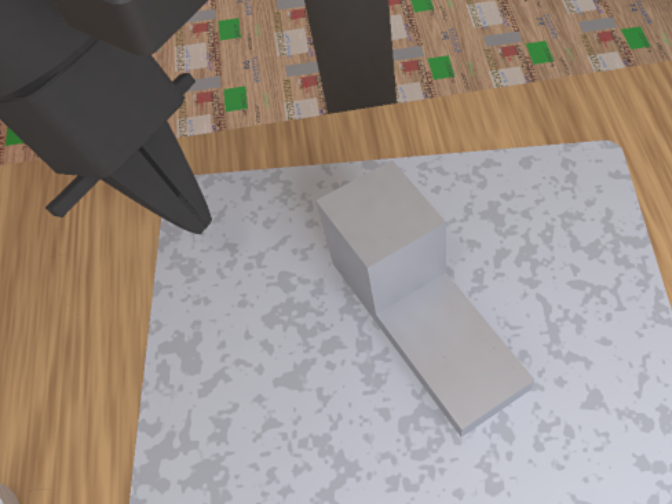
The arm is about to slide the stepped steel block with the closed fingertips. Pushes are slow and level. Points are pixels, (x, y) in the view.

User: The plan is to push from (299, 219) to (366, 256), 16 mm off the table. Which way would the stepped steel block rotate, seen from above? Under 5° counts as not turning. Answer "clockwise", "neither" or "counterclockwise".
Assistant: neither
